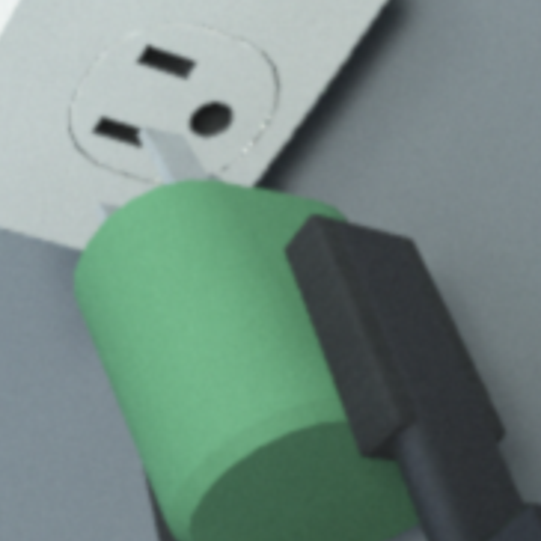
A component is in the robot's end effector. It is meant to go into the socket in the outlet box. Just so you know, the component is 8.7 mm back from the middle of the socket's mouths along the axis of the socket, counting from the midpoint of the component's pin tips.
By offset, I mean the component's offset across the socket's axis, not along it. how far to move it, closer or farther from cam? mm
closer, 4.0 mm
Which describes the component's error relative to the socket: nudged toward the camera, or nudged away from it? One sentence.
It's nudged away from the camera.
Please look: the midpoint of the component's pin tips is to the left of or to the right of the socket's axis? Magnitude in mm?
3.7 mm left
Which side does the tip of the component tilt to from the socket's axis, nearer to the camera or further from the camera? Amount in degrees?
0°
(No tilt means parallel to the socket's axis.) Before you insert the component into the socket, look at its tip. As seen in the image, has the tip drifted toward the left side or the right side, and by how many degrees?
The left side, 8 degrees
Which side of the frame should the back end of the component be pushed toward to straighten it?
Left
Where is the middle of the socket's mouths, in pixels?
[175, 108]
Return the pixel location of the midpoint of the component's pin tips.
[170, 178]
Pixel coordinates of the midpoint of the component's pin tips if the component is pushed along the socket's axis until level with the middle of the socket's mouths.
[157, 137]
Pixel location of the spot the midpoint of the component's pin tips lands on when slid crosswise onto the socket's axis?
[189, 149]
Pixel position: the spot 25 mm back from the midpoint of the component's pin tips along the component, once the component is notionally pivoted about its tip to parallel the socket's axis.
[212, 318]
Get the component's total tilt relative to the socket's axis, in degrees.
8
